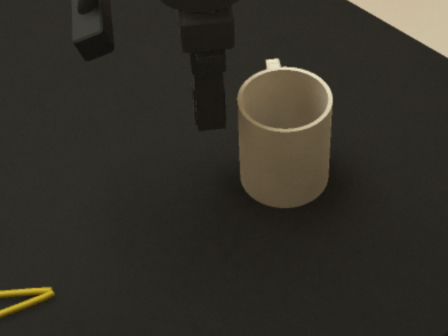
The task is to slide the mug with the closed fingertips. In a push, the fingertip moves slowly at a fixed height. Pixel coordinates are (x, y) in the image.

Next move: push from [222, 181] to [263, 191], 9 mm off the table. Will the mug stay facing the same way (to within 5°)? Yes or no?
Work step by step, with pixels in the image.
In the image, it goes mostly right.
The center of mass is at [283, 138]. Projected to the push's height, it's at [283, 162].
The push's line passes below the center of mass.
Pushing right, below the center of mass, turns it counterclockwise.
Answer: No
